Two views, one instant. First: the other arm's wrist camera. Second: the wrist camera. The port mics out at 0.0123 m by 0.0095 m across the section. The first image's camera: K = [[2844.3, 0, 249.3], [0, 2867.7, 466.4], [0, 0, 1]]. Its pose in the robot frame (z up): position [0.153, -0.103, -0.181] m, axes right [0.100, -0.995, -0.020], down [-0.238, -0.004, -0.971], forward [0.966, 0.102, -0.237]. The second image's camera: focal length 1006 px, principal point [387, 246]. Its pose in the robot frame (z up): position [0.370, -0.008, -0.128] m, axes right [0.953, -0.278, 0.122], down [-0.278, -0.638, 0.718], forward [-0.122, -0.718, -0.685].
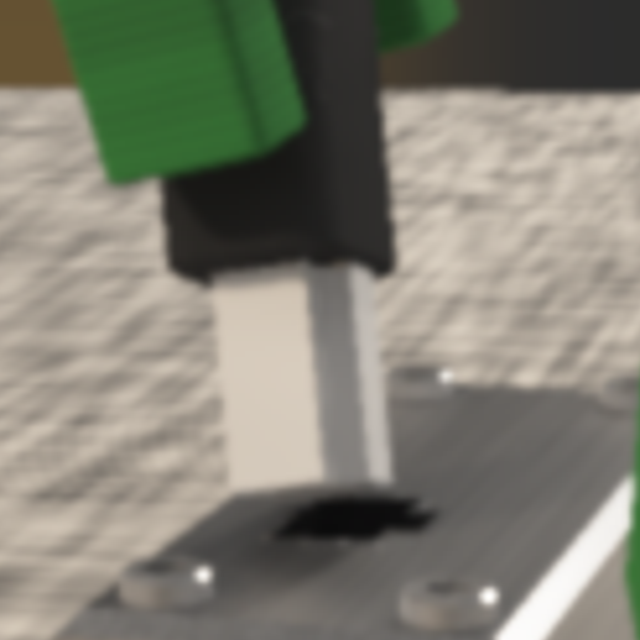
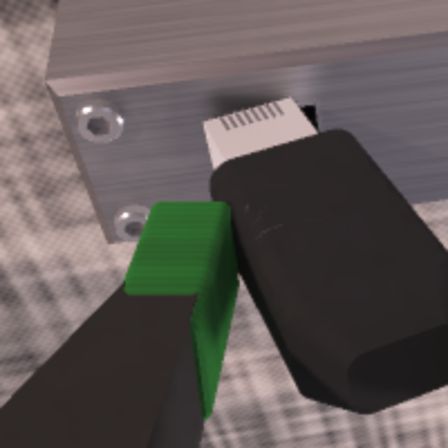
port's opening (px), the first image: [348, 517]
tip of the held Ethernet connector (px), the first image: [305, 493]
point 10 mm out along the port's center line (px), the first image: [346, 375]
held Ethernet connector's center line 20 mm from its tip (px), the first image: [279, 204]
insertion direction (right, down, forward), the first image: [0.02, 0.97, 0.24]
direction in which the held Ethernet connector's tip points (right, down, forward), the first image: [0.09, 0.99, -0.09]
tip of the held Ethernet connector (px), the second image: [251, 131]
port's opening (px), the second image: [271, 131]
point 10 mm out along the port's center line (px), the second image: [275, 183]
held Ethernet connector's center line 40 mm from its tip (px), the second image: [367, 310]
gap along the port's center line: 2.2 mm
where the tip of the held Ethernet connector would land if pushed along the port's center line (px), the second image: [250, 120]
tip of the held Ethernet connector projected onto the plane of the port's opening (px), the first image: [305, 524]

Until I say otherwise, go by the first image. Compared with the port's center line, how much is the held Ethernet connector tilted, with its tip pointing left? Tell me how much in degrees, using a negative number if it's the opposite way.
-4

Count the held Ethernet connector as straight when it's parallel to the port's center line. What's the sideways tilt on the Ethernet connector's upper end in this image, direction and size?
Left, 4°

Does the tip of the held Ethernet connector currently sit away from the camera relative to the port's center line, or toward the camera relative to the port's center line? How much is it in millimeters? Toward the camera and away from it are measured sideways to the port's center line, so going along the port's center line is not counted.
toward, 1.6 mm

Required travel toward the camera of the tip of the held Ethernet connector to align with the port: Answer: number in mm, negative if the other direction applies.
-1.6

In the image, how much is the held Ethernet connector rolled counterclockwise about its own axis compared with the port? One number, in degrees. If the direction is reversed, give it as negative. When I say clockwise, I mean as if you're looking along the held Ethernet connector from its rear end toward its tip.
-1

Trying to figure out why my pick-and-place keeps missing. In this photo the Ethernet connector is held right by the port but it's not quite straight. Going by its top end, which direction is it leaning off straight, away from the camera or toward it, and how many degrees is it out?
Away from the camera, 19°

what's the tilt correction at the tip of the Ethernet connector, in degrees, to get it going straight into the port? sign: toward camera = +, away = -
-19°

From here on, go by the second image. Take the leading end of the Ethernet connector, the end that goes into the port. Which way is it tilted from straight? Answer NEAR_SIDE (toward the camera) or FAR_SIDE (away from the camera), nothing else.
FAR_SIDE

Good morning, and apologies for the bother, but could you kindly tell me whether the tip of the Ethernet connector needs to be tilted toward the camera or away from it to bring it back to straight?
Toward
